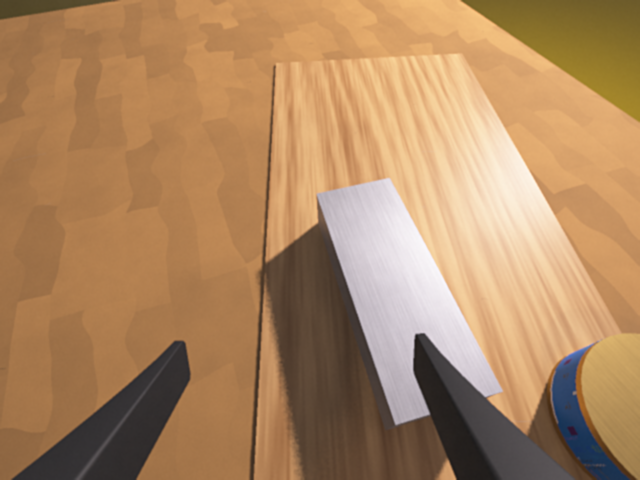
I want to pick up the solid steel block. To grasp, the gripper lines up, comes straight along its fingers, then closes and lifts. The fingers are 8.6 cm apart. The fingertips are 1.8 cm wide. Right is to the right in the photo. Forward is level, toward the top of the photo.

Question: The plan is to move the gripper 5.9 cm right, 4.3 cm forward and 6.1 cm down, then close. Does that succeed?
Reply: No.
